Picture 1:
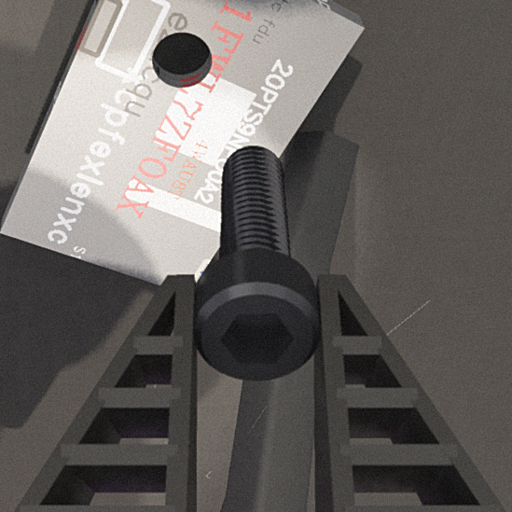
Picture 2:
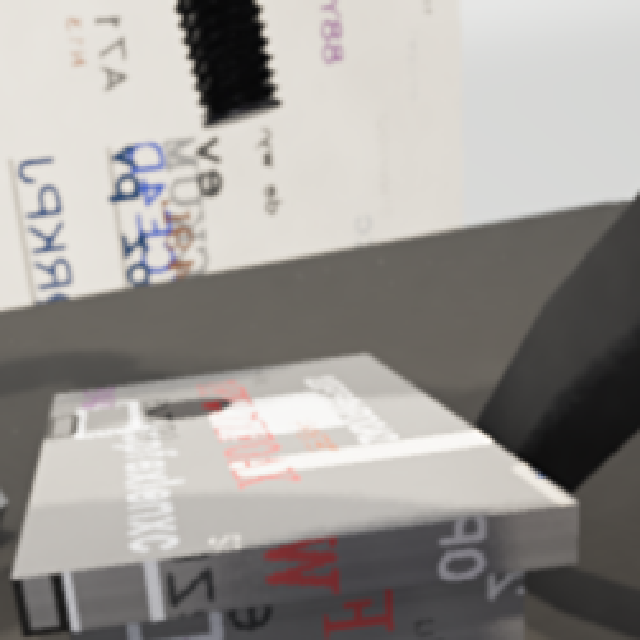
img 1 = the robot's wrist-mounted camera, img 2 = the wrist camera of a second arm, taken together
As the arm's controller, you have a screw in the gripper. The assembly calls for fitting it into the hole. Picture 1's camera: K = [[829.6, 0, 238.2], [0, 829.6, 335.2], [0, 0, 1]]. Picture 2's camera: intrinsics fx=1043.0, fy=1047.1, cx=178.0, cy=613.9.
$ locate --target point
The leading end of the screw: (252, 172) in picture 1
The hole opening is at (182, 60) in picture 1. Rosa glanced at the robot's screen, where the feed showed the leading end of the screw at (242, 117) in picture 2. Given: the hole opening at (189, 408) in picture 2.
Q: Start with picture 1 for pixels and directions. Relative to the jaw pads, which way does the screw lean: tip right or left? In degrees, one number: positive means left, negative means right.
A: 0
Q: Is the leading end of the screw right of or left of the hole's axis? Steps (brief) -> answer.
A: Tip at (252, 172), hole at (182, 60)
Gap along the axis ≈ 31.6 mm
Pushed straight in, it lands at (235, 72)
Its miss has a component of 51.3 px right
Scale that way ≈ 5.42 px/mm
Offset = 51.3 / 5.42 = 9.5 mm
Answer: right
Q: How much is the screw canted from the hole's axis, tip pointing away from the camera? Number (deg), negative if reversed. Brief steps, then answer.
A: Tip at (252, 172)
30 mm back along its center line: (255, 280)
If it were straight, that would be at (275, 301)
The difference has a component of 21.7 px toward the camera
At about 5.41 px/mm, that's 21.7 / 5.41 = 4.0 mm
Its tail end leans asin(4.0 / 30) = 8° that way, so its tip points away from the camera
Answer: 8
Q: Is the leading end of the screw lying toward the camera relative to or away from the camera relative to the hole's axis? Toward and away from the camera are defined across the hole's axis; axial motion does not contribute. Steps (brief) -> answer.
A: Picture 1: tip at (252, 172), hole at (182, 60)
Picture 2: tip at (242, 117), hole at (189, 408)
Let g be the gap along the axis, d the offset away from picture 1's camera, and s the offset to the right in picture 1
s ≈ 9.5 mm
In picture 1 it looks 17.6 mm out along the axis: 0.47 g + 0.88 d - 0.06 s = 17.6
In picture 2 it looks 31.4 mm out along the axis: 0.98 g - 0.17 d + 0.13 s = 31.4
Solving: g = 31.4 mm, d = 3.9 mm
Answer: away
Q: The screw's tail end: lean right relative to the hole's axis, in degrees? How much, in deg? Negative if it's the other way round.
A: -4
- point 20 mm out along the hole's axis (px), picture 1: (187, 120)
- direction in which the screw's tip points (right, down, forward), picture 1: [0.00, -0.63, 0.78]
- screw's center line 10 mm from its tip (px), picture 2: (221, 21)
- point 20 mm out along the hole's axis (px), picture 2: (169, 237)
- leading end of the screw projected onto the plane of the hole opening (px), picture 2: (266, 394)
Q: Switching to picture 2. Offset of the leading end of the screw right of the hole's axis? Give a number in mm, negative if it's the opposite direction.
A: 9.7
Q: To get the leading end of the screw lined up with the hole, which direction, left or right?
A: left
